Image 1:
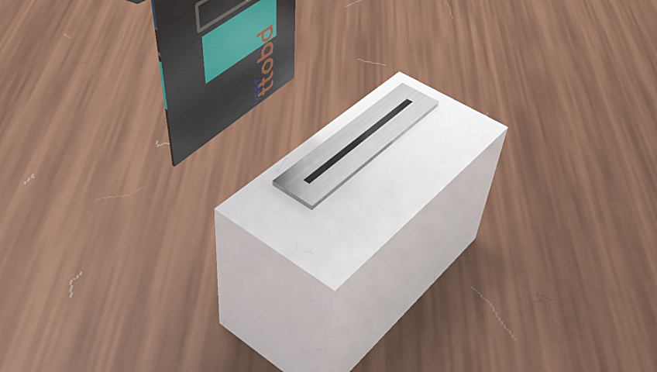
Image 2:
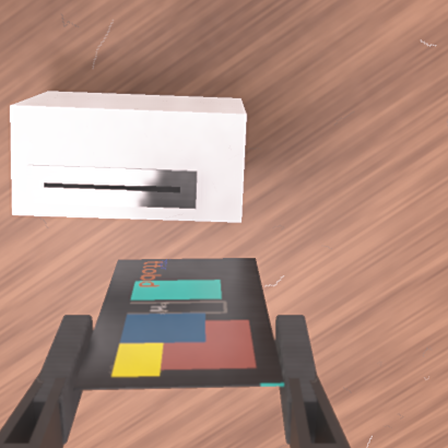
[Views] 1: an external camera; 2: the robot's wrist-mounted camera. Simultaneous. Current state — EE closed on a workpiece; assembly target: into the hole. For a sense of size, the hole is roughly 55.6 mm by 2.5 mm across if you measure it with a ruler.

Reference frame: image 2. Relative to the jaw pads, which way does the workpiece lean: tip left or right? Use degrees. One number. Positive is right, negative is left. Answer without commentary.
-2

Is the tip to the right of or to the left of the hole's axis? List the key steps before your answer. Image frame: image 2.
Tip at (187, 259), hole at (111, 187)
Gap along the axis ≈ 13.1 mm
Pushed straight in, it lands at (188, 247)
Its miss has a component of 92.2 px right
Scale that way ≈ 2.44 px/mm
Offset = 92.2 / 2.44 = 37.8 mm
Final answer: right

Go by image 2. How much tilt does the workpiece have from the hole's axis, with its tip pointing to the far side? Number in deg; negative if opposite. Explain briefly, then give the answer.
If it were straight, the workpiece would be seen about 21° from end-on
It's seen about 22° from end-on
Its rear end leans 22 - 21 = 1° to the far side, so its tip points to the near side
Final answer: -1

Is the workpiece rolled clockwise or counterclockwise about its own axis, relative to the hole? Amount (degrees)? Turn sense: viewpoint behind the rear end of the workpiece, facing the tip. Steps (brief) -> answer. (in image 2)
Across its tip, its midline runs from (121, 260) to (252, 258)
Matched to the hole, that would run from (121, 257) to (252, 261)
So it's rolled about 2° counterclockwise
Final answer: counterclockwise, 2°

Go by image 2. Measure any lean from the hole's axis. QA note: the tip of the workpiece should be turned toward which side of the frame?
Right

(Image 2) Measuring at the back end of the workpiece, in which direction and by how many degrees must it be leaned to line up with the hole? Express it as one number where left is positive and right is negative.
+2°

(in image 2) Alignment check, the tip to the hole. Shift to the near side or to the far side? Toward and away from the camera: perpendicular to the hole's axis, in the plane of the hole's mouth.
near side
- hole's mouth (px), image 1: (361, 138)
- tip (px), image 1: (237, 119)
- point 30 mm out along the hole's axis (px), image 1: (371, 62)
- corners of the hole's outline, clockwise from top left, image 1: (303, 180), (406, 98), (412, 101), (309, 183)
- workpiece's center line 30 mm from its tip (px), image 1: (233, 35)
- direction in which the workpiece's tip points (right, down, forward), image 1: [-0.04, 0.71, 0.70]
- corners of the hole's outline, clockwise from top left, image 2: (43, 182), (180, 186), (180, 192), (43, 188)
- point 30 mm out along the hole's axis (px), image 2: (97, 208)
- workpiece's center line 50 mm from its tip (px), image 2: (183, 320)
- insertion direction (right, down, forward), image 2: [-0.01, -0.17, 0.99]
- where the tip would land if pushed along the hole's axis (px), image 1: (237, 151)
